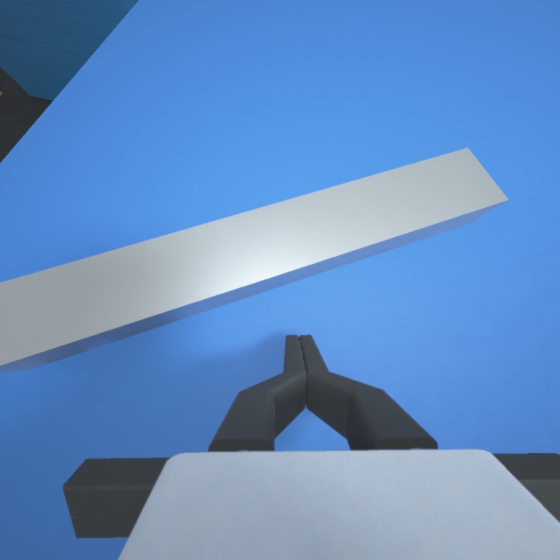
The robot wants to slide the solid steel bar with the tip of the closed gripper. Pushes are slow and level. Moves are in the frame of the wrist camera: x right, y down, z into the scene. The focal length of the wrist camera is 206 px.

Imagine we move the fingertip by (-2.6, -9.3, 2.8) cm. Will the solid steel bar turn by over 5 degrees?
Yes

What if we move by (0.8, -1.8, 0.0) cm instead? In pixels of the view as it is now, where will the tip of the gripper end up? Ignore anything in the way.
(314, 313)

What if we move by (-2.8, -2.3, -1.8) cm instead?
(233, 310)
